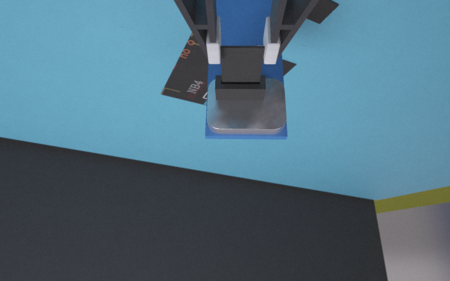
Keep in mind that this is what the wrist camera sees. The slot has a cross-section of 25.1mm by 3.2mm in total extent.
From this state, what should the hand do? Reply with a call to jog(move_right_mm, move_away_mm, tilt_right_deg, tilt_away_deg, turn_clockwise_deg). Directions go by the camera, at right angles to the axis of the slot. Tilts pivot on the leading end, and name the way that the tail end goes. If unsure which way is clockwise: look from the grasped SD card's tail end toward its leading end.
jog(-0.3, -0.2, 0, 0, 0)
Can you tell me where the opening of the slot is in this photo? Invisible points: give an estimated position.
(240, 82)
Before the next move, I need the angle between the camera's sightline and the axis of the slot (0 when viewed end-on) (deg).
34
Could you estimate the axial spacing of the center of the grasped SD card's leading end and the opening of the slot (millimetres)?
1
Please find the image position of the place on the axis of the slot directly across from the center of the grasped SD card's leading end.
(240, 80)
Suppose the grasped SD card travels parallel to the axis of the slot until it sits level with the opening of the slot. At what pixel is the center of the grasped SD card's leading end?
(240, 81)
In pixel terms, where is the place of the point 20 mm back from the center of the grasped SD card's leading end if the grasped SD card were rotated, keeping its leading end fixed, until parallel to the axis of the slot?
(241, 60)
